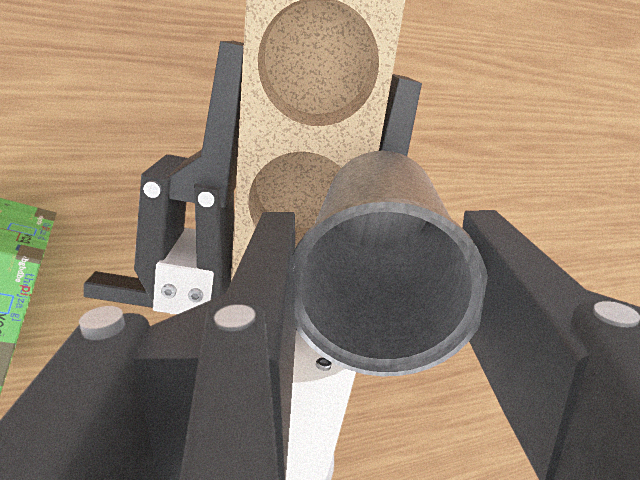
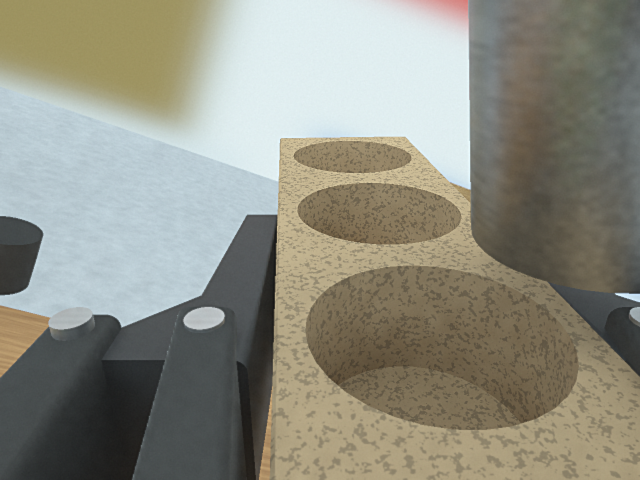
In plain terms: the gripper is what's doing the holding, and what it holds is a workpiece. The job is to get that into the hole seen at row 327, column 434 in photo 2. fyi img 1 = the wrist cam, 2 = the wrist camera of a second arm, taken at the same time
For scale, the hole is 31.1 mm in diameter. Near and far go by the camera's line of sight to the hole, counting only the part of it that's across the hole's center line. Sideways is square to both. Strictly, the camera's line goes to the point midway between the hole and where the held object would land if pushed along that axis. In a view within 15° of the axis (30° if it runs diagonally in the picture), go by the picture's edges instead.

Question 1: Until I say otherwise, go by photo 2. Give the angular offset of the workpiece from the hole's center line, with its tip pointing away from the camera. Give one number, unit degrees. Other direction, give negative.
4
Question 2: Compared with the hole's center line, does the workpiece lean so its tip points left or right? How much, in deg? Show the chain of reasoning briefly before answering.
Tip at (588, 230)
20 mm back along its center line: (616, 64)
If it were straight, that would be at (633, 62)
The difference has a component of 18.3 px left
At about 10.68 px/mm, that's 18.3 / 10.68 = 1.7 mm
Its back end leans asin(1.7 / 20) = 5° that way, so its tip points right
Answer: Right, 5 degrees
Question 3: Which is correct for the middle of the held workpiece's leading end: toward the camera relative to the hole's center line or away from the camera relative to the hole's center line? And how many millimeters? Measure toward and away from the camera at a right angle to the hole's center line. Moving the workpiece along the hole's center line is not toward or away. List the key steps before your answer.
Photo 2: tip at (588, 230), hole at (434, 327)
Photo 1: tip at (380, 202), hole at (302, 204)
Let g be the gap along the axis, d the offset away from photo 2's camera, and s the offset to the right in photo 2
s ≈ 14.9 mm
In photo 2 it looks 15.2 mm out along the axis: 0.82 g + 0.57 d - 0.09 s = 15.2
In photo 1 it looks -2.0 mm out along the axis: 0.35 g - 0.8 d + 0.49 s = -2.0
Solving: g = 9.3 mm, d = 15.7 mm
Answer: Away, 15.7 mm
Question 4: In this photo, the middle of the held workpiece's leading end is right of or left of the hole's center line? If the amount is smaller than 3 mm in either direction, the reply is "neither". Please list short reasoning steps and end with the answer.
Tip at (588, 230), hole at (434, 327)
Gap along the axis ≈ 9.3 mm
Pushed straight in, it lands at (571, 293)
Its miss has a component of 126.6 px right
Scale that way ≈ 8.5 px/mm
Offset = 126.6 / 8.5 = 14.9 mm
Answer: Right
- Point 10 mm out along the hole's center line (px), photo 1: (301, 217)
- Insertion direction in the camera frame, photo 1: [-0.01, -0.41, 0.91]
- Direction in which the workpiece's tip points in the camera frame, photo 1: [0.10, -0.42, 0.90]
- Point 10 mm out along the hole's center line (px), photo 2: (444, 253)
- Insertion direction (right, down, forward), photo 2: [0.00, 0.90, 0.43]
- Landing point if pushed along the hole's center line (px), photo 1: (376, 191)
